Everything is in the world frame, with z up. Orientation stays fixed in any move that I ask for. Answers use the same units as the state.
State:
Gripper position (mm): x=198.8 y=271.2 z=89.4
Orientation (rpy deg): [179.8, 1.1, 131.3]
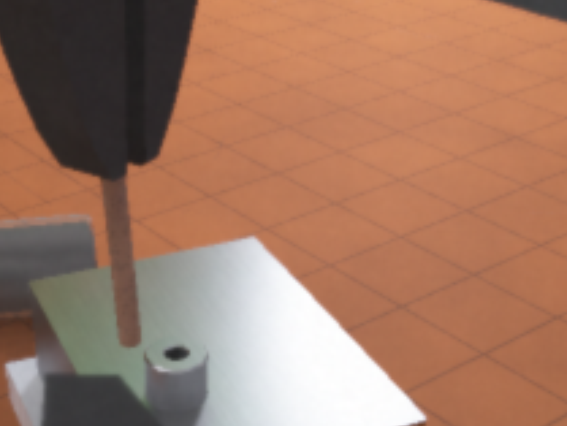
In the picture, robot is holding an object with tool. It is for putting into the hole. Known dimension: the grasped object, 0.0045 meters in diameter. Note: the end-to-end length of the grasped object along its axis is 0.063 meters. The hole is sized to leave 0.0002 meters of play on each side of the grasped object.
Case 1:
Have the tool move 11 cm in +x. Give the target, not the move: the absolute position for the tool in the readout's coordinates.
x=308.8 y=271.2 z=89.4
